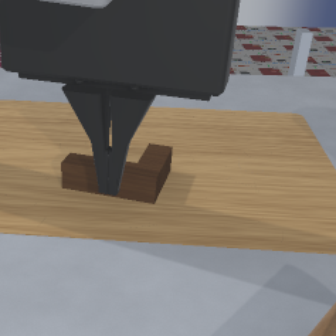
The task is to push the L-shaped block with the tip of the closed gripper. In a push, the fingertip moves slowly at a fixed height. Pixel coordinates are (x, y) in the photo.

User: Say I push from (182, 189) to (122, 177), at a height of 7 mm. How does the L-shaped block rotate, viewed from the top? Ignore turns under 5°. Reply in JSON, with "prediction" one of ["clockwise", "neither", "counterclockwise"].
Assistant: {"prediction": "neither"}
